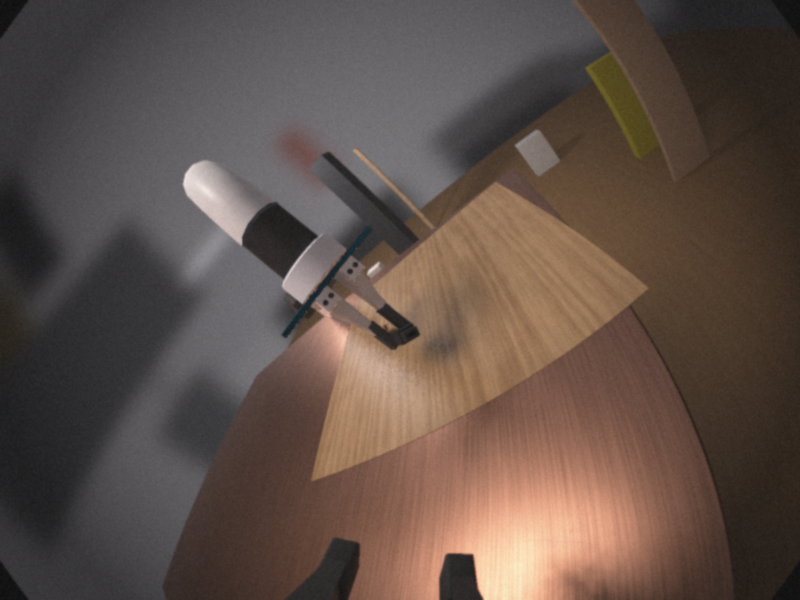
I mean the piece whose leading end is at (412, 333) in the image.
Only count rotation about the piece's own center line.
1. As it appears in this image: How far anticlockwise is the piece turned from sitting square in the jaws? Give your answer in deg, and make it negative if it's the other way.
-27

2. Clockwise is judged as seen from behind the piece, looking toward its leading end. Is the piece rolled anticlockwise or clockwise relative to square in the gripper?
anticlockwise
